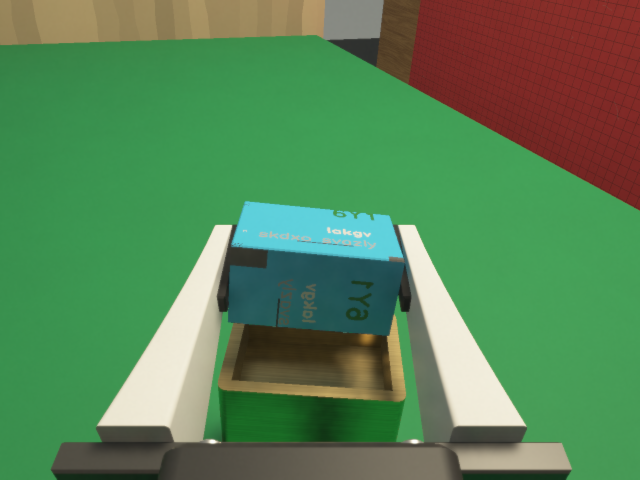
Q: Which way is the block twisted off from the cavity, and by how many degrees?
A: Counterclockwise, 2°
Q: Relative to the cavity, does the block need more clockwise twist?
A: Yes.
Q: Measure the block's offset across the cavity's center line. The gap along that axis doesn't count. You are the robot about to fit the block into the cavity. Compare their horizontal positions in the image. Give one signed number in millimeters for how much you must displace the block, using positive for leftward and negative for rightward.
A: -2 mm
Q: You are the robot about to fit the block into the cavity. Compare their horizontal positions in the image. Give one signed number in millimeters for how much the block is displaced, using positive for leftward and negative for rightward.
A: +2 mm
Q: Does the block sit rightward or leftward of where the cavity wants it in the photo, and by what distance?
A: Leftward, 2 mm
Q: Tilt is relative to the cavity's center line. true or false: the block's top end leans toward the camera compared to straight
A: false
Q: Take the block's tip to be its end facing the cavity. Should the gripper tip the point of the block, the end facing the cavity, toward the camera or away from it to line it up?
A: Away from it
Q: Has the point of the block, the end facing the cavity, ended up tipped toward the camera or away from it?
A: Toward the camera
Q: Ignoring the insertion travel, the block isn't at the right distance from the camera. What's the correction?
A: Bring it closer to the camera.
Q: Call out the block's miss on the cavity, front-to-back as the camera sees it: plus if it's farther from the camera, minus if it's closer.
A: +6 mm
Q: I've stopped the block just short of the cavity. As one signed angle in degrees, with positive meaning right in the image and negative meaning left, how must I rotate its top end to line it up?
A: -3°
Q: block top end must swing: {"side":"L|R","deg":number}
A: {"side":"L","deg":3}
